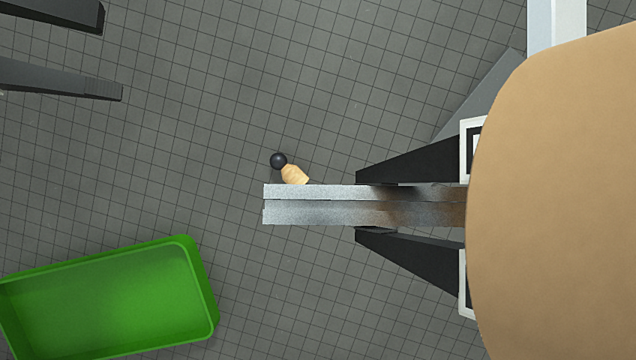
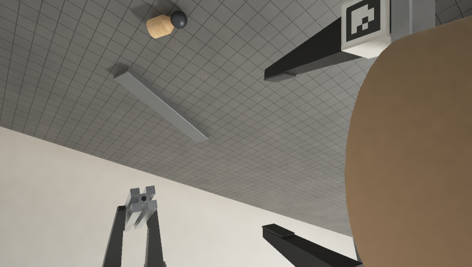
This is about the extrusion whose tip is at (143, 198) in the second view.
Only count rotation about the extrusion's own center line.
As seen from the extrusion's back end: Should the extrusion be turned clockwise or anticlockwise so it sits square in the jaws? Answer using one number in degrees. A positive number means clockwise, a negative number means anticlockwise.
-6.5

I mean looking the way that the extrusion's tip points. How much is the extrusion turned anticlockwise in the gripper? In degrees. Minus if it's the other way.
-6.5
